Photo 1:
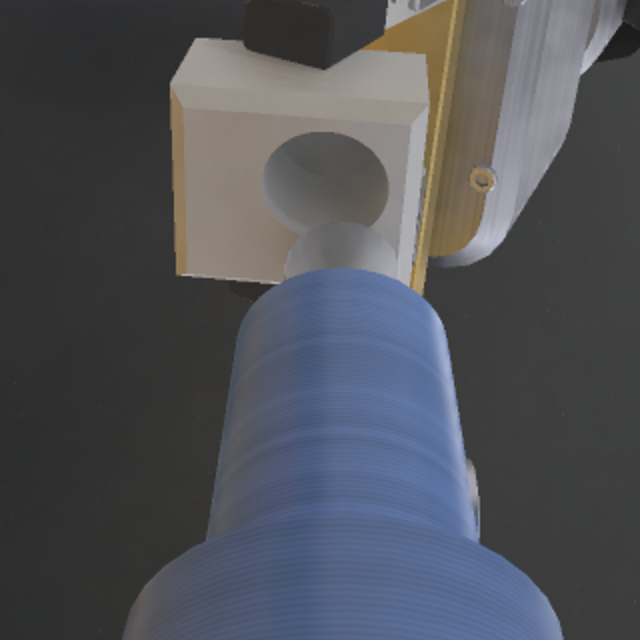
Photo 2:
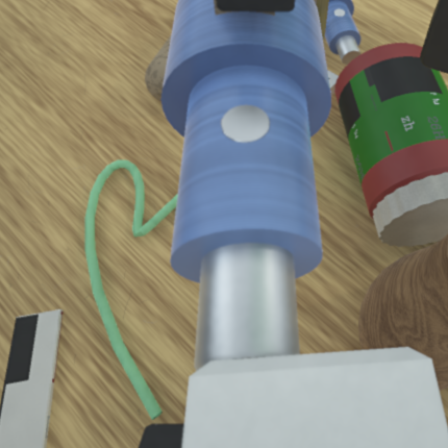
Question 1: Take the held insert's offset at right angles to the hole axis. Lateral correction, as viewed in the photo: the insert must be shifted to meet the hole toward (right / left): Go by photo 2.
Right
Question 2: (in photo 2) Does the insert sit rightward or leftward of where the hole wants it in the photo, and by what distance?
Leftward, 10.6 mm
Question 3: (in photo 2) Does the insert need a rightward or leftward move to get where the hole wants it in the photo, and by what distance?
Rightward, 10.6 mm
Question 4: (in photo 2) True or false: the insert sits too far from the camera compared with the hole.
False
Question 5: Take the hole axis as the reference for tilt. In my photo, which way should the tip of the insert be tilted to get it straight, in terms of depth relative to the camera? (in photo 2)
Toward the camera
